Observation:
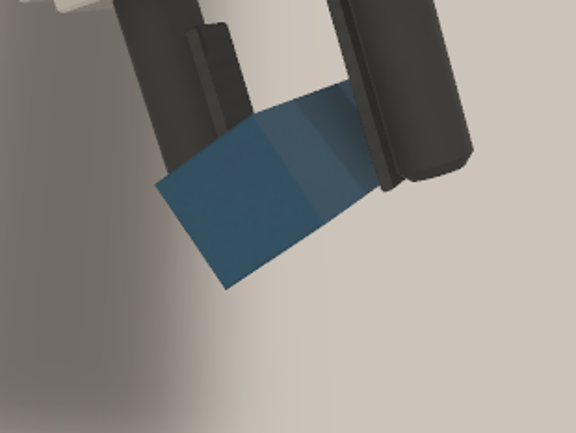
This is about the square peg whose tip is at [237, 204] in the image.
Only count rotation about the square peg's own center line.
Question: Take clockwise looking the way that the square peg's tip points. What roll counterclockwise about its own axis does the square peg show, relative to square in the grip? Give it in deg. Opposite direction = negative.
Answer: -18
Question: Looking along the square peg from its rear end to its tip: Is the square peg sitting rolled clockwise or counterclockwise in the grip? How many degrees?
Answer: clockwise, 18°
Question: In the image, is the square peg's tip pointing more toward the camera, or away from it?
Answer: toward
